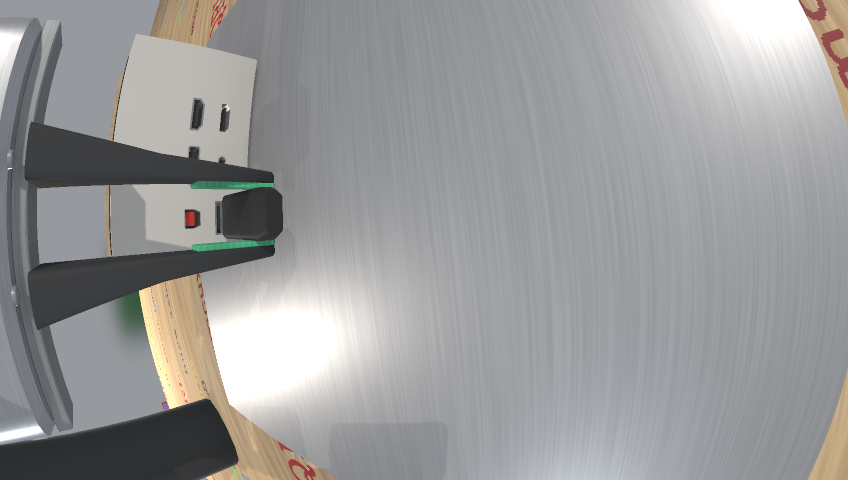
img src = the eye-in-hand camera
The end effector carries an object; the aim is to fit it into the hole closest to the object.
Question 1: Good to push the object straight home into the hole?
Yes. It's lined up and straight, so guide it straight in.
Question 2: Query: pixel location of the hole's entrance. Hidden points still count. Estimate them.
(221, 217)
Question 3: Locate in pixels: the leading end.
(224, 217)
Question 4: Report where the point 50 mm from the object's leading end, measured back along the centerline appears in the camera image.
(274, 213)
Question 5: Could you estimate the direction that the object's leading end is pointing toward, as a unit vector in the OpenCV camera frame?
[-0.83, -0.03, 0.56]
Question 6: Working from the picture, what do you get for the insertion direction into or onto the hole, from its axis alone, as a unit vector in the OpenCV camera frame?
[-0.83, -0.04, 0.56]
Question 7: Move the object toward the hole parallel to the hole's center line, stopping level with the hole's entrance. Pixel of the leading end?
(221, 217)
